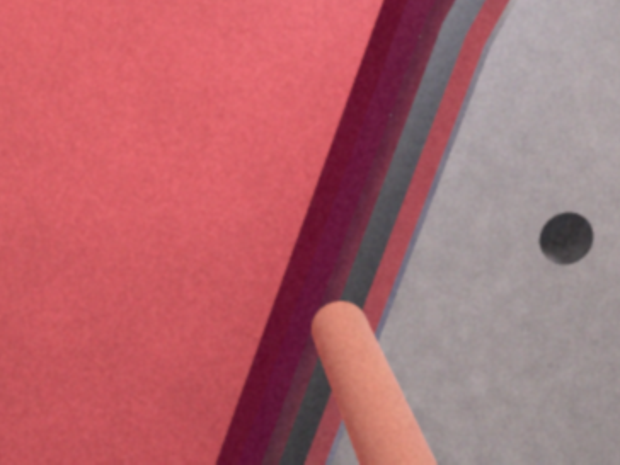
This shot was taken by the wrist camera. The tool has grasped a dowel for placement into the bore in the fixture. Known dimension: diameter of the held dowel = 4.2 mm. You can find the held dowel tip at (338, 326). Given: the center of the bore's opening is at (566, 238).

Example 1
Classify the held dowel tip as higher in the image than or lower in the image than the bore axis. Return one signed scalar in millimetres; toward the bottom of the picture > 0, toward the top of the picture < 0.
2.4

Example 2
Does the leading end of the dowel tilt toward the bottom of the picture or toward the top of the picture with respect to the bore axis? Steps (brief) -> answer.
Leading end at (338, 326)
10 mm back along its center line: (369, 397)
If it were straight, that would be at (368, 393)
The difference has a component of 4.2 px toward the bottom of the picture
At about 14.28 px/mm, that's 4.2 / 14.28 = 0.3 mm
Its back end leans asin(0.3 / 10) = 2° that way, so its leading end points toward the top of the picture
Answer: up

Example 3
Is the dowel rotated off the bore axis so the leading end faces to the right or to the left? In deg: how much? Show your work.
Leading end at (338, 326)
10 mm back along its center line: (369, 397)
If it were straight, that would be at (368, 393)
The difference has a component of 0.4 px to the right
At about 15.26 px/mm, that's 0.4 / 15.26 = 0.0 mm
Its back end leans asin(0.0 / 10) = 0° that way
Answer: 0°

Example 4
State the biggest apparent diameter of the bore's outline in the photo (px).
56 px

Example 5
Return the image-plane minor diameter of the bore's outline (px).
51 px

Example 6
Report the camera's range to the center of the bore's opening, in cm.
9.5 cm

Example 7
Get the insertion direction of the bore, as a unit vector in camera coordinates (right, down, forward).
[-0.07, -0.18, 0.98]

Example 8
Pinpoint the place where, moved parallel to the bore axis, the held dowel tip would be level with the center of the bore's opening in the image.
(314, 272)
